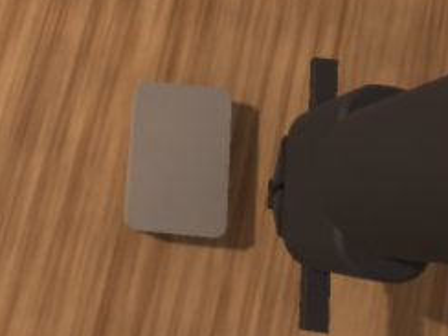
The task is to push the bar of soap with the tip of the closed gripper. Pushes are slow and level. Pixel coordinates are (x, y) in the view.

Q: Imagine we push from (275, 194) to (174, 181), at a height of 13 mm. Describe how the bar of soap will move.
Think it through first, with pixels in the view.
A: In the view, it goes mostly left.
The center of mass is at (176, 159).
The push's line passes below the center of mass.
Pushing left, below the center of mass, turns it clockwise.
Answer: It slides, and turns clockwise by about 15° (seen from above).
